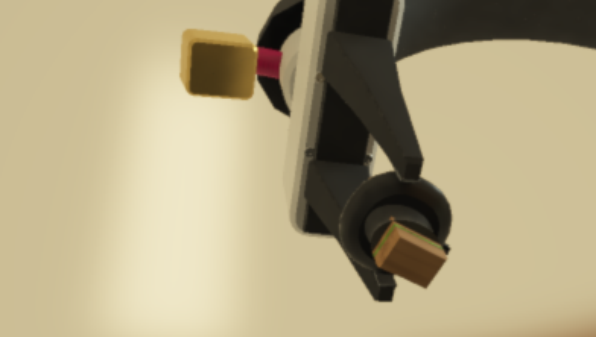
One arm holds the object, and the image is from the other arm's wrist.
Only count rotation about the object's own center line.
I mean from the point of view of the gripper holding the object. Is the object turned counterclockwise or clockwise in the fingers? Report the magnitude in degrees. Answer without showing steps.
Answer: 21.6° counterclockwise
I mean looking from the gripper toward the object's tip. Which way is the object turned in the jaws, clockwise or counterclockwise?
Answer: counterclockwise
